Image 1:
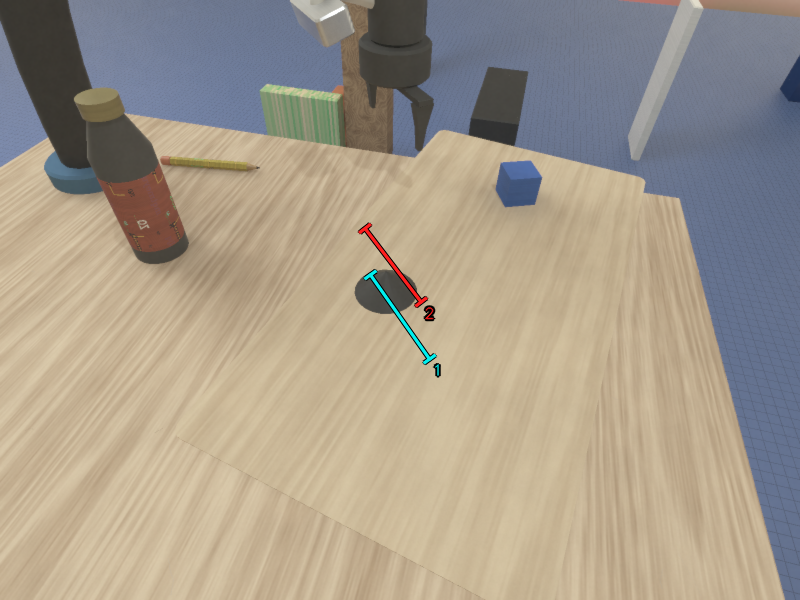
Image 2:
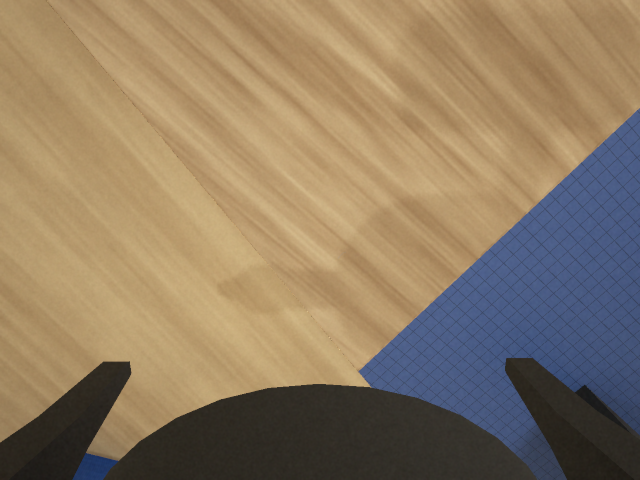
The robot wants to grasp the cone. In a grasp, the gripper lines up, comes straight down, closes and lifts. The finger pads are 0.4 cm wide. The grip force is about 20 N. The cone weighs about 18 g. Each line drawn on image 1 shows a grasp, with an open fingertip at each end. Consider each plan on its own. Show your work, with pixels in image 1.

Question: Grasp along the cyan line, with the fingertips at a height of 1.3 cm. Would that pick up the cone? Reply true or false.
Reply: Open fingertips: [370, 274] and [429, 359]
Way in: clear.
The fingers overlap it by 0.5 cm from their tips.
They only catch its edge, so the first finger pushes it aside.
Answer: false

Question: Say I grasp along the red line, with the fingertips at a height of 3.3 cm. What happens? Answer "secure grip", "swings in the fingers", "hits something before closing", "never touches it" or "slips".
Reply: Open fingertips: [364, 228] and [421, 302]
Way in: clear.
Between the pads: nothing. They close 1.1 cm short of it.
Answer: never touches it
